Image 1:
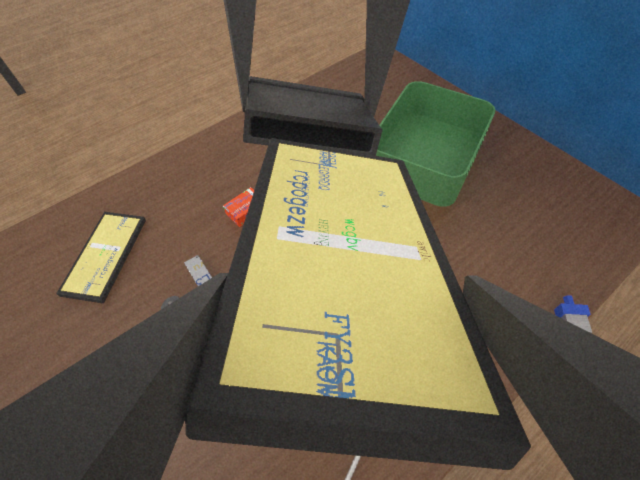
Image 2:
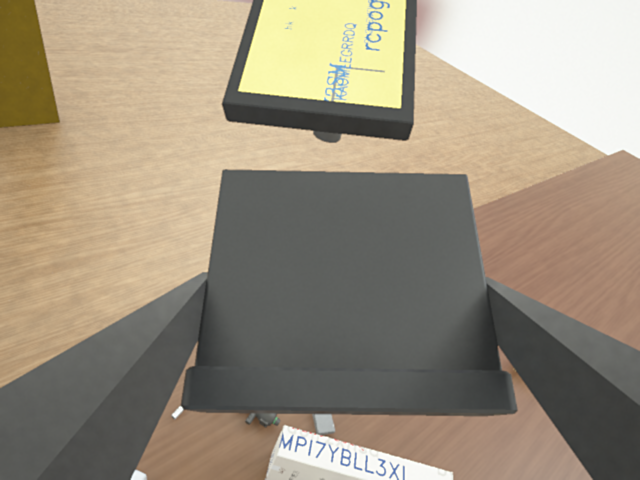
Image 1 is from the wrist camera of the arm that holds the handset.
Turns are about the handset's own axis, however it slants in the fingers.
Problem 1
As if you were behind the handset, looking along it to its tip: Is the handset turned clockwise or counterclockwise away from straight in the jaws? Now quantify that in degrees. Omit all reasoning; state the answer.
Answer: Clockwise, 9 degrees
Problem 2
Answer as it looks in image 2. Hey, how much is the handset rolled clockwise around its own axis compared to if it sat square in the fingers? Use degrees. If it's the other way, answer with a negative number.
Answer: -9
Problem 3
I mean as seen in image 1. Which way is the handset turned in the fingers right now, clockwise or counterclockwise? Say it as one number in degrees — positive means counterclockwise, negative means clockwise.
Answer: -9
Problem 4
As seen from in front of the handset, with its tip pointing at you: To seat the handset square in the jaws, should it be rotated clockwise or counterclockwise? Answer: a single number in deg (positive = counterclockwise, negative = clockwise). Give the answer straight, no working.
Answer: -9
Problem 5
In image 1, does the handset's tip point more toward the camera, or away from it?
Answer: Away
